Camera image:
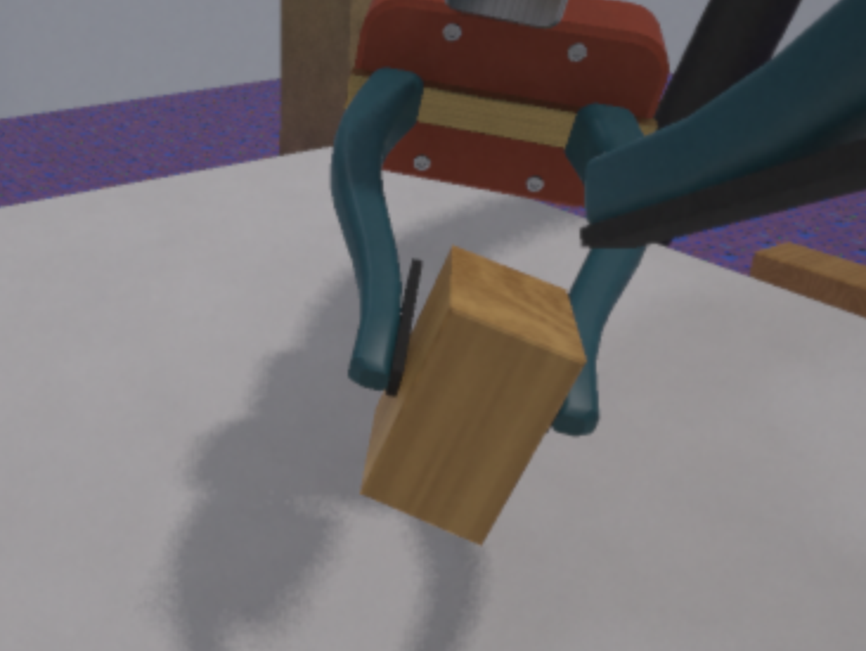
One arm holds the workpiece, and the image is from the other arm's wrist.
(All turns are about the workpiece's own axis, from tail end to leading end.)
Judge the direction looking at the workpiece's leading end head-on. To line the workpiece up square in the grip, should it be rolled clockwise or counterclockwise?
counterclockwise
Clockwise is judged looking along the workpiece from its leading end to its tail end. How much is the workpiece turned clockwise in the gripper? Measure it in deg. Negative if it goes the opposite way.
11
